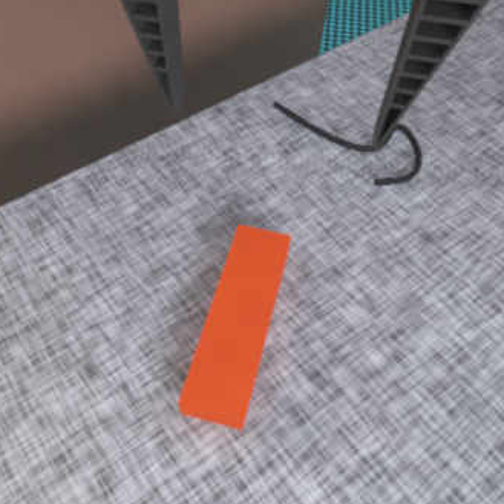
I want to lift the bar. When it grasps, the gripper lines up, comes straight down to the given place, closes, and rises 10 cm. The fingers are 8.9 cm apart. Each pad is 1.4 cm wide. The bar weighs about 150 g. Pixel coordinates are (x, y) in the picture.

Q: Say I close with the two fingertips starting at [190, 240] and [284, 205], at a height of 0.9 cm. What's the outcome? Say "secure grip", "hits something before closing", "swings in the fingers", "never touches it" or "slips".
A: never touches it
